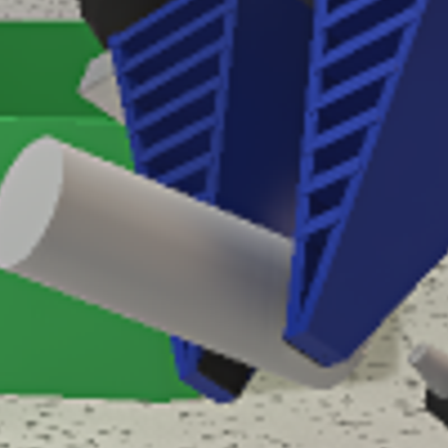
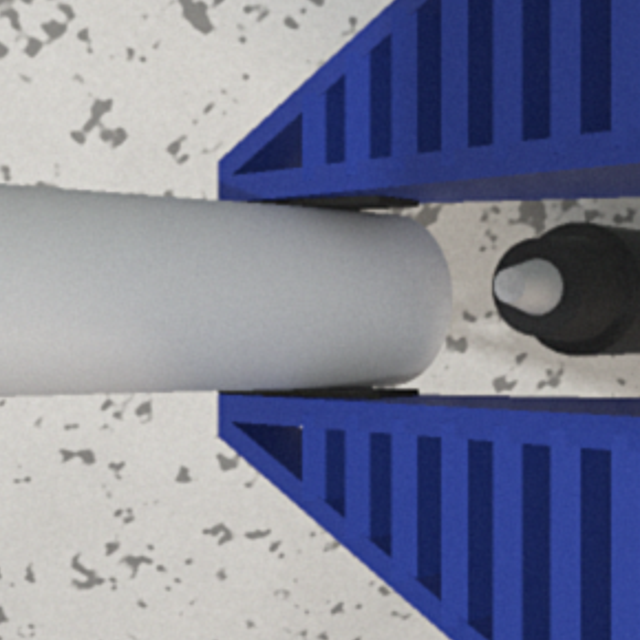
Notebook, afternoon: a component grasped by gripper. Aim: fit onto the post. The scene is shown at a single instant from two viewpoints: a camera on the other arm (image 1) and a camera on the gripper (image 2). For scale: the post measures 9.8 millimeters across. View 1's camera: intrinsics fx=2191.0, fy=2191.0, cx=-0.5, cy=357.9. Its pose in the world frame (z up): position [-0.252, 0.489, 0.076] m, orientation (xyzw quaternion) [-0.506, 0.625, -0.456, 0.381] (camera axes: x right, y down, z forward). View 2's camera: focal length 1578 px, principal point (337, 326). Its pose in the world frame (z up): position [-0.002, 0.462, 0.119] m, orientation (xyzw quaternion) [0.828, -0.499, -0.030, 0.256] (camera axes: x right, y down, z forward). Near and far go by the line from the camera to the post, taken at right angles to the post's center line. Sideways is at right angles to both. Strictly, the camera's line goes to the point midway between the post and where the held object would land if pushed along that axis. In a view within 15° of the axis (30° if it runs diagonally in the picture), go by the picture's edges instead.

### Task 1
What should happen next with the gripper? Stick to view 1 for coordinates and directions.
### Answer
Swing the component's back end 13° toward the top of the picture and 9° further from the camera, pivoting on its leading end. Shift the component 3 mm toward the top of the picture and 4 mm further from the camera. Then guide it straight on.
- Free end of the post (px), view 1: (417, 352)
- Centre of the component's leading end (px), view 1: (338, 330)
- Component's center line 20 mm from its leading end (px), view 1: (188, 269)
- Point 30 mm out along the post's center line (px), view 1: (218, 197)
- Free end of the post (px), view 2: (509, 285)
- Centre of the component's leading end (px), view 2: (392, 300)
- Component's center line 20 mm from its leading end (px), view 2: (195, 295)
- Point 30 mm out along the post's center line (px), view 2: (323, 276)
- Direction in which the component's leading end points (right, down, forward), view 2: [0.73, 0.01, 0.68]
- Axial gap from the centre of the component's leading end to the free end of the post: 11 mm
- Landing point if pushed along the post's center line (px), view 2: (455, 301)
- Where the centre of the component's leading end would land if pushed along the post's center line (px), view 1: (412, 387)
